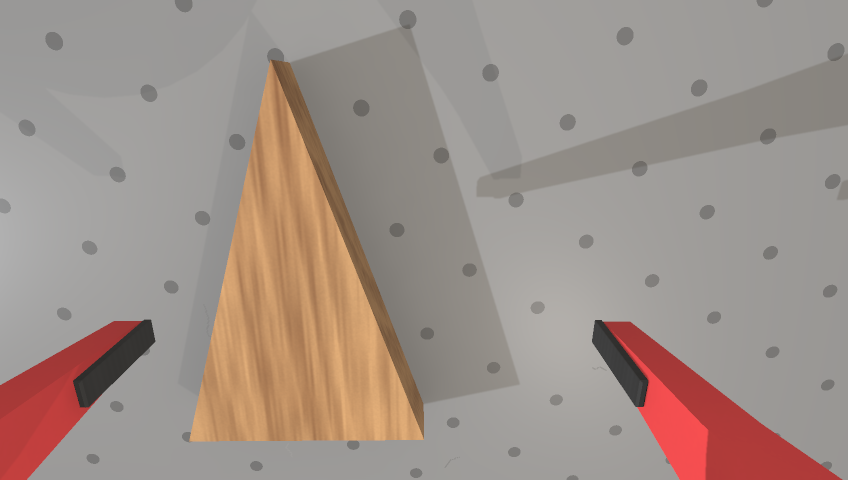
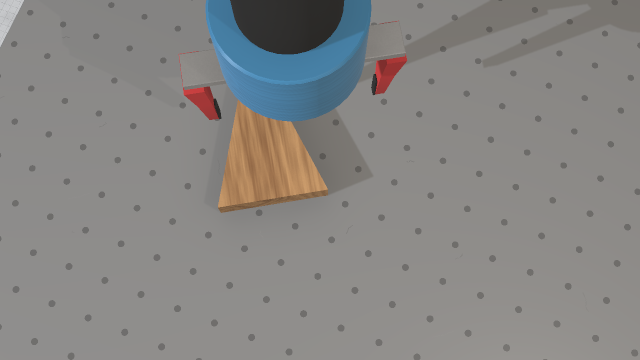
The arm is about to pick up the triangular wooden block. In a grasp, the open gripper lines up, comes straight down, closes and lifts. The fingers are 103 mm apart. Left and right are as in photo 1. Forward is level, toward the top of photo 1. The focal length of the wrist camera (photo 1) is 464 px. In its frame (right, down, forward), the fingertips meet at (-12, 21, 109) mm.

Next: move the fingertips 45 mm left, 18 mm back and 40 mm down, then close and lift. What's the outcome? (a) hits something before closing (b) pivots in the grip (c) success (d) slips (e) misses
c

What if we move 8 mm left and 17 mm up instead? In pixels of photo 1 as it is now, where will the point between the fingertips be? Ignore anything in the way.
(329, 371)
